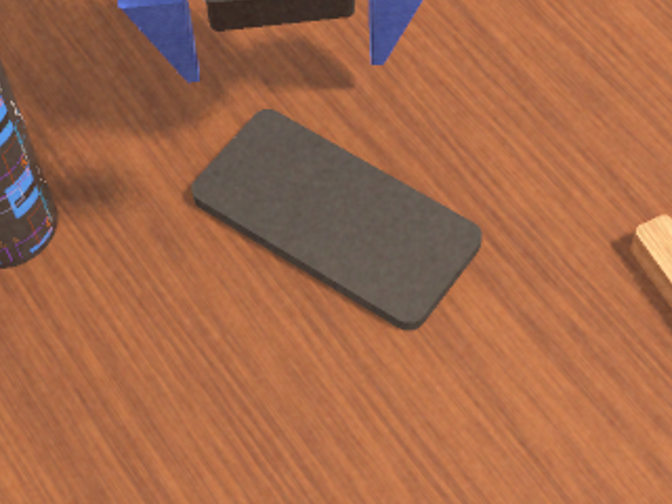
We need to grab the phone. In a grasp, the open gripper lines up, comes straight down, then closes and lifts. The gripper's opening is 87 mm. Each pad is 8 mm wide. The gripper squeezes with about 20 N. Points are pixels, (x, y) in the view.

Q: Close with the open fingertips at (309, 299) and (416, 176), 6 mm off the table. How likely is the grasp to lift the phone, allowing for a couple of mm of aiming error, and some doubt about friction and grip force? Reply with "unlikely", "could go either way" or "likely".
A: could go either way
